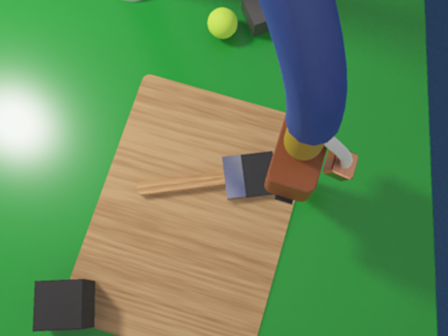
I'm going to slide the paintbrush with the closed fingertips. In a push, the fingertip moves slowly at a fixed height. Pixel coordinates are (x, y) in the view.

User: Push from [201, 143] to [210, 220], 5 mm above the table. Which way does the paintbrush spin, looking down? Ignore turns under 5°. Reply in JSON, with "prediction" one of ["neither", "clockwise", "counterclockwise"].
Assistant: {"prediction": "counterclockwise"}

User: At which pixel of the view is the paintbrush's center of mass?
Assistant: [224, 178]
